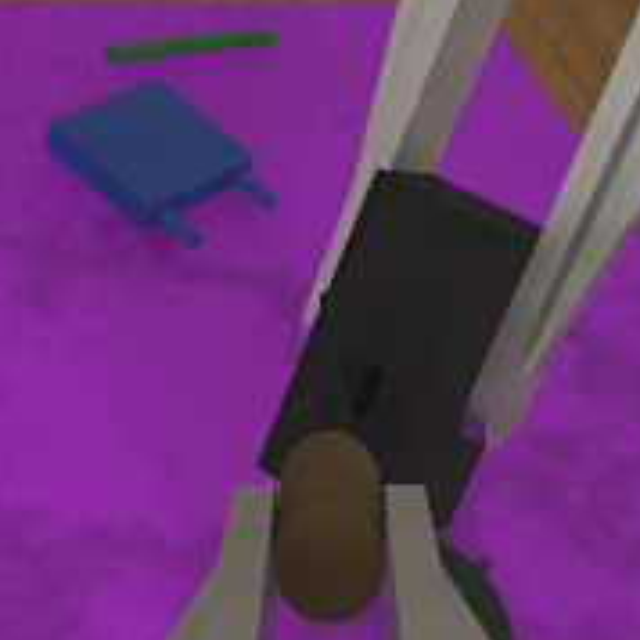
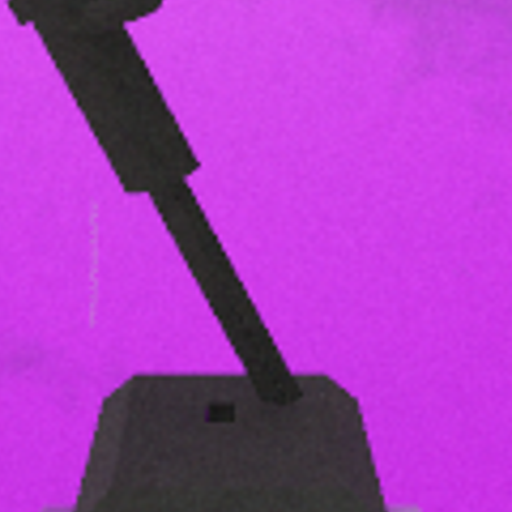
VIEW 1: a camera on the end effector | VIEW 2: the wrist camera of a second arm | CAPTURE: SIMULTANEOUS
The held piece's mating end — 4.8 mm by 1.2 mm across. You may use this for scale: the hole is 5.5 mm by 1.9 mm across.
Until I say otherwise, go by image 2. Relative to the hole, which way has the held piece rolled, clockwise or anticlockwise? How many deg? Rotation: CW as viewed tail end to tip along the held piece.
22 degrees anticlockwise

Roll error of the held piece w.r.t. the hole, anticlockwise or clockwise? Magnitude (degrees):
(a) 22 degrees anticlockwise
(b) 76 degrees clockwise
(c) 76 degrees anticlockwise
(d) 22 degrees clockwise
a

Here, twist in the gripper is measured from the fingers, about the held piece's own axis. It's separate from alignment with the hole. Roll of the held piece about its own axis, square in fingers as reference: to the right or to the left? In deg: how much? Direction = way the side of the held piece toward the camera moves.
0 degrees

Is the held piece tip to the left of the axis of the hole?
No

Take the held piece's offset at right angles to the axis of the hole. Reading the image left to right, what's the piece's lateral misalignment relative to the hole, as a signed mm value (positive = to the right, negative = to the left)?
+3.8 mm

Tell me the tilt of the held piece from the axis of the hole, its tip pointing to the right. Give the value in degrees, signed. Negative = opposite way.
28

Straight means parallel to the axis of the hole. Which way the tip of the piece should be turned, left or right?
It should be turned to the left.
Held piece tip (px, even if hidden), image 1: (330, 380)
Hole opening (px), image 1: (367, 392)
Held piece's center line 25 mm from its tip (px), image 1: (330, 450)
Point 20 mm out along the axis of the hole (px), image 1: (270, 407)
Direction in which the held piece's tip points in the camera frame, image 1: [0.01, -0.30, 0.96]
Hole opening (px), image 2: (220, 412)
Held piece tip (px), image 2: (282, 398)
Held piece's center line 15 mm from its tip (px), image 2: (165, 185)
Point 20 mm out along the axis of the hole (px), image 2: (220, 83)
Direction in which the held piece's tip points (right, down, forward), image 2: [0.47, 0.84, 0.25]
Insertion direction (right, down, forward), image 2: [0.00, 0.97, 0.26]
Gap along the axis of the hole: 0.7 mm
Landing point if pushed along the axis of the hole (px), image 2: (282, 410)
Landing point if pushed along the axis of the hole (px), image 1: (334, 379)

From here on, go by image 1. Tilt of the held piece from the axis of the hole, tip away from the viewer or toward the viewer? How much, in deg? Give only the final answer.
25 degrees away

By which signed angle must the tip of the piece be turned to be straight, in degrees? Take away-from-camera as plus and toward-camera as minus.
-25°
